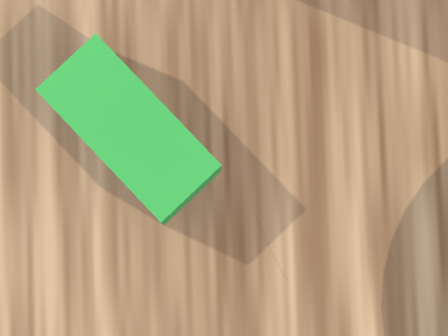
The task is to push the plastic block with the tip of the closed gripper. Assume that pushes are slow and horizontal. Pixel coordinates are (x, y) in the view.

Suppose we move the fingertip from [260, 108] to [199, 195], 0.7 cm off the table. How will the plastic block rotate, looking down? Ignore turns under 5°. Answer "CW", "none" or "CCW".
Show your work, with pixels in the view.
In the view, it goes mostly down.
The center of mass is at [130, 131].
The push's line passes right of the center of mass.
Pushing down, right of the center of mass, turns it clockwise.
Answer: CW
